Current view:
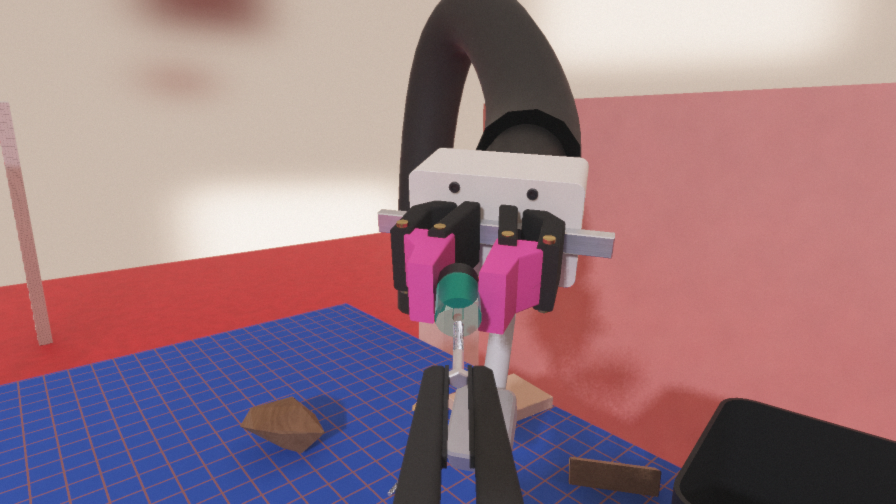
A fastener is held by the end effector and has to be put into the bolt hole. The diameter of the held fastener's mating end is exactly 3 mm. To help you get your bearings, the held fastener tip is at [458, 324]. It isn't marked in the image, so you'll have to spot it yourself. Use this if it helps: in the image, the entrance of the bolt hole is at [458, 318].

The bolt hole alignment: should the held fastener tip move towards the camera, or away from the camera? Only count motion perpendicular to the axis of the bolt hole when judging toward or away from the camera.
Away
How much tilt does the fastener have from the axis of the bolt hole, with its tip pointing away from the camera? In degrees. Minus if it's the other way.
0
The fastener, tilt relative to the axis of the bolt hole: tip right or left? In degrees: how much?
0°
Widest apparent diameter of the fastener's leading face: 10 px
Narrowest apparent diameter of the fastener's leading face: 9 px
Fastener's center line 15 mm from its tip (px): [458, 357]
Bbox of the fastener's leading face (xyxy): [453, 320, 463, 329]
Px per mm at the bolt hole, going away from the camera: 2.7
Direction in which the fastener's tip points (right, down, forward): [0.00, -0.44, 0.90]
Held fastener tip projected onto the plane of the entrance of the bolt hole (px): [458, 301]
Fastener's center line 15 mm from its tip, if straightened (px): [458, 357]
